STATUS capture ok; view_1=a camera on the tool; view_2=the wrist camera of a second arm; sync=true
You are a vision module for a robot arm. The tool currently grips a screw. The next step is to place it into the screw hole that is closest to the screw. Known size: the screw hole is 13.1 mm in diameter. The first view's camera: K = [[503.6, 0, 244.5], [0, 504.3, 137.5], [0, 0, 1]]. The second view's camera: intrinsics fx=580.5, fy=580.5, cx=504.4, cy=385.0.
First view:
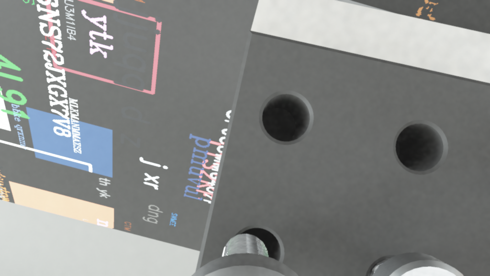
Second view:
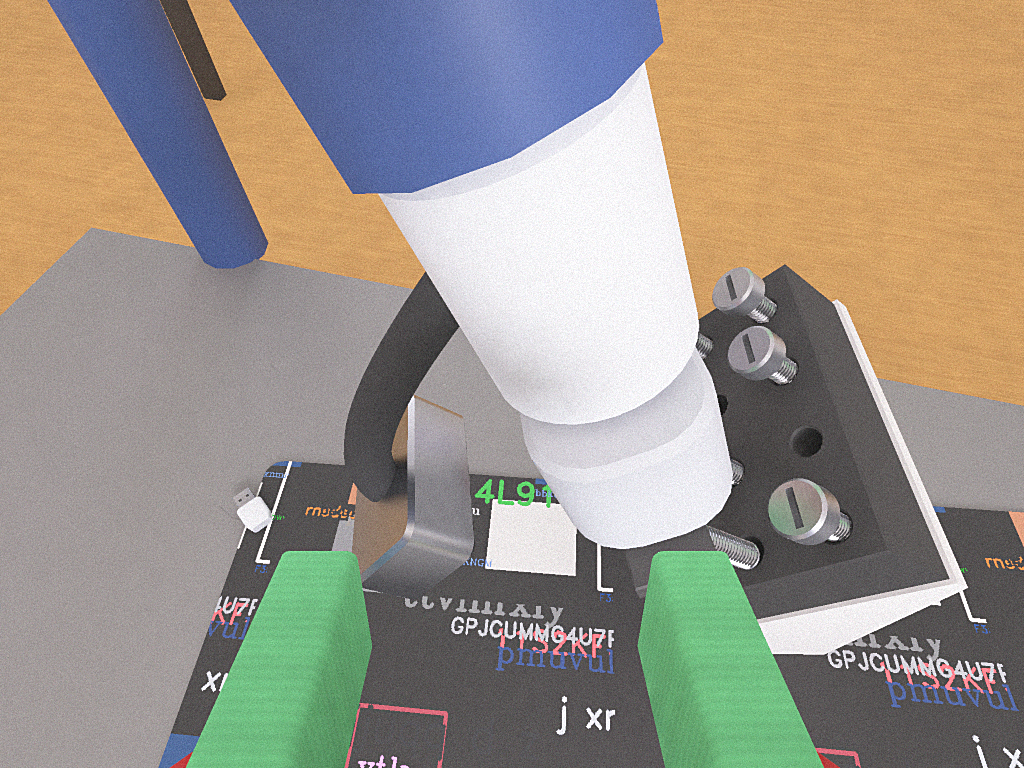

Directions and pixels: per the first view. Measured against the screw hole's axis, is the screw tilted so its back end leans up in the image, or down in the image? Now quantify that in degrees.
0°
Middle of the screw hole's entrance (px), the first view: (256, 252)
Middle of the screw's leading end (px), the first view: (244, 255)
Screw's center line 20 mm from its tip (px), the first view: (244, 273)
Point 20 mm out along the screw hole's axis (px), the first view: (258, 269)
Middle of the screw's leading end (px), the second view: (747, 555)
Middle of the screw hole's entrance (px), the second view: (748, 550)
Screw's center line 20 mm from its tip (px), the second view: (718, 545)
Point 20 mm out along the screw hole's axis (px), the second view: (719, 540)
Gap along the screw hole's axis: 0.31 cm
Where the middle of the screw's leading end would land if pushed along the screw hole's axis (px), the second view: (751, 557)
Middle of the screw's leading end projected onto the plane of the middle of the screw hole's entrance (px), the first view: (244, 253)
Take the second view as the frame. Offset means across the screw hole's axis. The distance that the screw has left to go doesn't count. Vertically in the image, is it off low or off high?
Low
